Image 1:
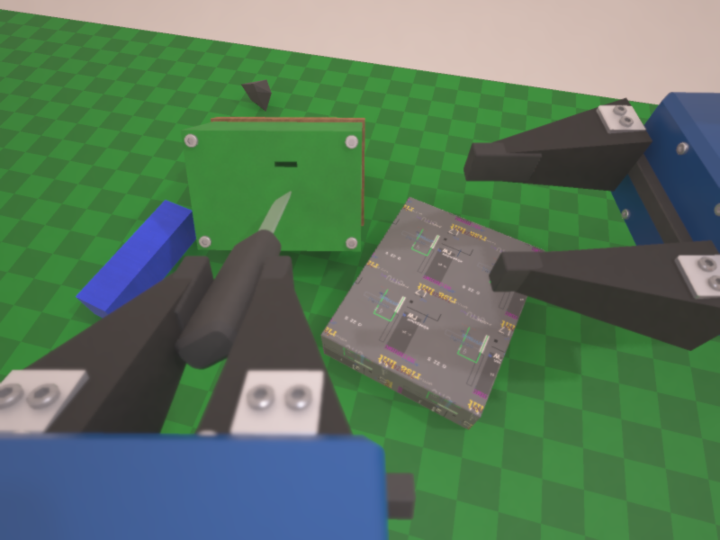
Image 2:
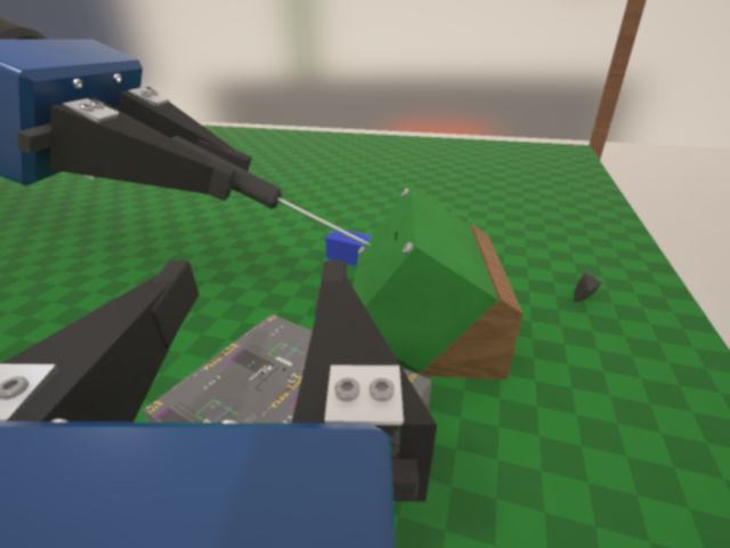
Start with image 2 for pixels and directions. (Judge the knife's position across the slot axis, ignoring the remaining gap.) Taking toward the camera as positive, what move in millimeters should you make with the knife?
6.4 mm
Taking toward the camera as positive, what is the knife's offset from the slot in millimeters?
-6.4 mm
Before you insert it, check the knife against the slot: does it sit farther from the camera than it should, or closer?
Farther
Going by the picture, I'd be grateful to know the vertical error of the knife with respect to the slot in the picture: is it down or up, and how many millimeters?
Down, 13.9 mm
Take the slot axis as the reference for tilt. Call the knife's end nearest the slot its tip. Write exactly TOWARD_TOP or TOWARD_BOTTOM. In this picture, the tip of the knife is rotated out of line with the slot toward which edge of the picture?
TOWARD_TOP
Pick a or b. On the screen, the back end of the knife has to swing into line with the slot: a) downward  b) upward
b
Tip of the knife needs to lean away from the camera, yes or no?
Yes
